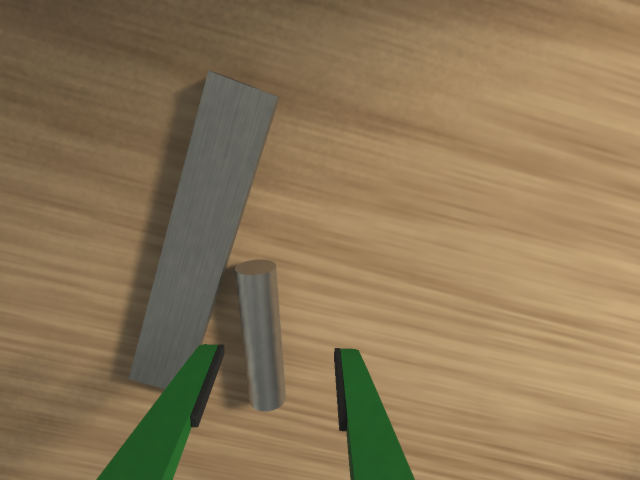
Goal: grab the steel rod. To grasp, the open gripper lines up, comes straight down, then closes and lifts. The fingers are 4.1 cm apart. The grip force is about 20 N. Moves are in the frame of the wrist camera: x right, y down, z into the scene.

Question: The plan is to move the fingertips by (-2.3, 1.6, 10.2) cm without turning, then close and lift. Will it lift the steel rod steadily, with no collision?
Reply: Yes

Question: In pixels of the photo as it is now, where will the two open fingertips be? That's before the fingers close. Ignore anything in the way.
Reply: (225, 332) and (291, 334)

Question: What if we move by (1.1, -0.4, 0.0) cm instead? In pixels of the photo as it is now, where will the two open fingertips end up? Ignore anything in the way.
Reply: (254, 337) and (363, 340)

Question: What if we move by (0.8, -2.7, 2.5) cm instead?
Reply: (256, 272) and (350, 275)
